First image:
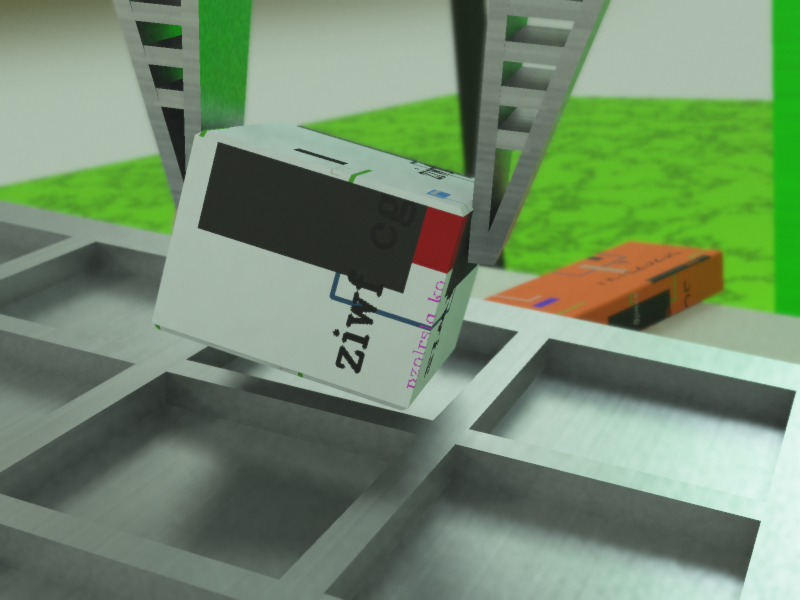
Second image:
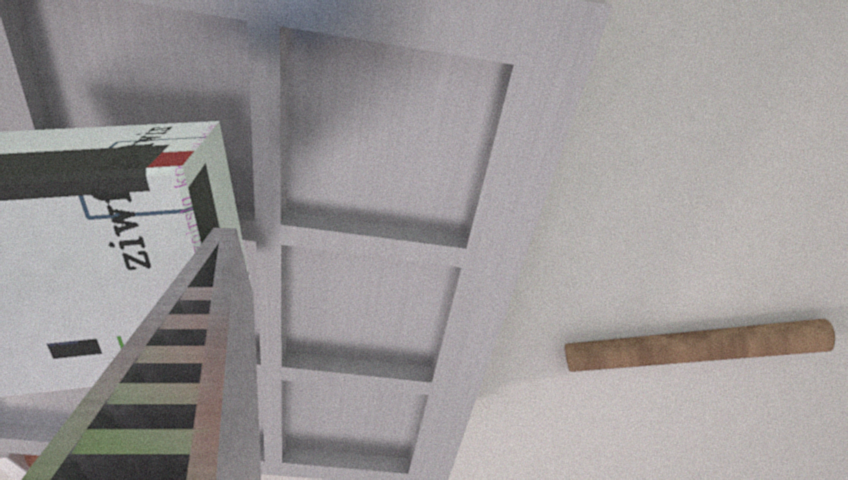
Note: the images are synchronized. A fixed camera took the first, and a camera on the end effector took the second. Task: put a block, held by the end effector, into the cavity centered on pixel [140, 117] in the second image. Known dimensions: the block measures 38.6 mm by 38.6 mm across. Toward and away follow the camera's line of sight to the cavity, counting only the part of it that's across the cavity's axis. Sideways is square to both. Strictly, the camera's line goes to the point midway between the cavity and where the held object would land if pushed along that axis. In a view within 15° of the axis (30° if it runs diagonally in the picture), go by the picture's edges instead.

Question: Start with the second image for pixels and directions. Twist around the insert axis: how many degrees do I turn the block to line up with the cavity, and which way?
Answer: 9°, clockwise
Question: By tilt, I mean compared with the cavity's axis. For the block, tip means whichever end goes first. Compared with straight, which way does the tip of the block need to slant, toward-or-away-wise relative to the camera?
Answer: Toward the camera
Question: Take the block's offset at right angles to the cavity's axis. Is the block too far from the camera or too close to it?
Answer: Too far from the camera, by 14.3 mm.
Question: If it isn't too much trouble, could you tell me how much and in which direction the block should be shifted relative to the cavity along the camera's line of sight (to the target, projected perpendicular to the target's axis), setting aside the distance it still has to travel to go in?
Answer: 14.3 mm toward the camera
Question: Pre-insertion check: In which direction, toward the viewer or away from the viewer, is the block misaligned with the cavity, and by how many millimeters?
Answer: Away from the viewer, 14.3 mm
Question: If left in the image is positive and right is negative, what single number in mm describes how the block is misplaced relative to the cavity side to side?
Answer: -12.9 mm
